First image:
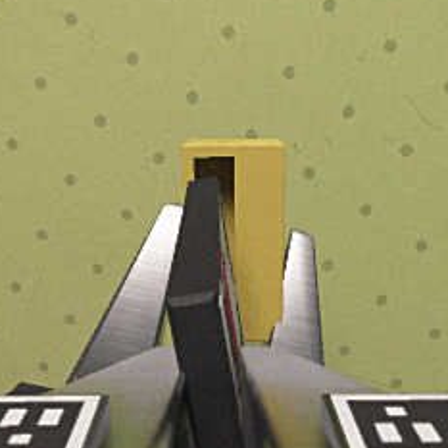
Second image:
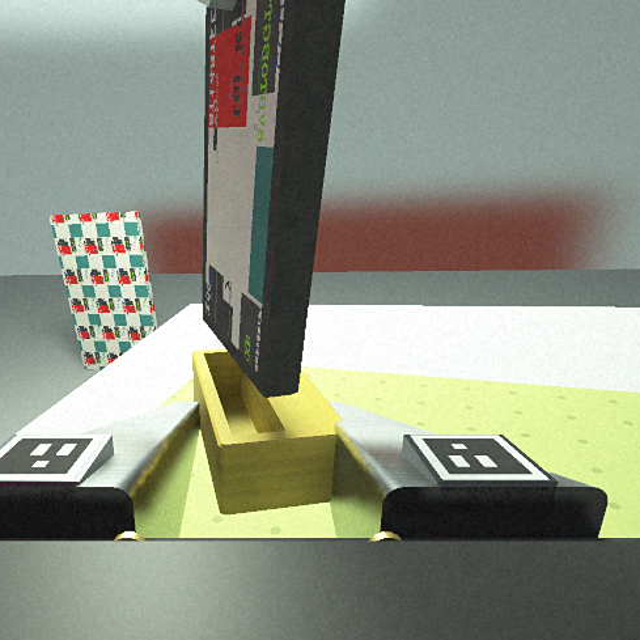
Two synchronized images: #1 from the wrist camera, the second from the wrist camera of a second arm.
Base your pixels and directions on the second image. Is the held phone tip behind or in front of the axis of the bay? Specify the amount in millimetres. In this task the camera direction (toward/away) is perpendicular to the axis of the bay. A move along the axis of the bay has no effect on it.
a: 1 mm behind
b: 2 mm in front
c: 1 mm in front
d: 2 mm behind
b

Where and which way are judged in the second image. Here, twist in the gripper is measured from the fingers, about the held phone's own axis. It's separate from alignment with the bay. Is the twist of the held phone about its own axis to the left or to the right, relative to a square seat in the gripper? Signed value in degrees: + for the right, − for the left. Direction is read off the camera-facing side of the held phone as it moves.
9

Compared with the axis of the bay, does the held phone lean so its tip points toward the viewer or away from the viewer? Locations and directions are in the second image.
away

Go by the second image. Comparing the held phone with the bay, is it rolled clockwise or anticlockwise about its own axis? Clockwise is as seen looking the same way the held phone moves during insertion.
anticlockwise

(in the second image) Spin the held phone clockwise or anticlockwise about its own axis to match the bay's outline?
clockwise

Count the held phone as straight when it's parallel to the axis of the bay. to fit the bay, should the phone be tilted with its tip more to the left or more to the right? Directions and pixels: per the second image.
right
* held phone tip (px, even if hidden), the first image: [217, 262]
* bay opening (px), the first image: [215, 247]
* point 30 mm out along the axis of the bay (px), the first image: [211, 271]
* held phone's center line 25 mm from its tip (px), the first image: [217, 290]
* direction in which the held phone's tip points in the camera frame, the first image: [-0.01, -0.40, 0.92]
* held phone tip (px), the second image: [242, 353]
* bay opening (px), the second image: [237, 384]
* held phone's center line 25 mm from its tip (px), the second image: [247, 257]
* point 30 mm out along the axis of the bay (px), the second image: [237, 275]
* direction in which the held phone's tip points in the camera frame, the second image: [-0.07, 0.88, 0.46]
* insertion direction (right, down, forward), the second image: [-0.02, 0.91, 0.41]
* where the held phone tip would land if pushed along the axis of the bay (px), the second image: [242, 388]
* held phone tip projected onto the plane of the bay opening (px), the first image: [218, 255]

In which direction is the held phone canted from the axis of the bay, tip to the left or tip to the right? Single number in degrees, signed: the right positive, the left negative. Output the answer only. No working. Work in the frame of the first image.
-2
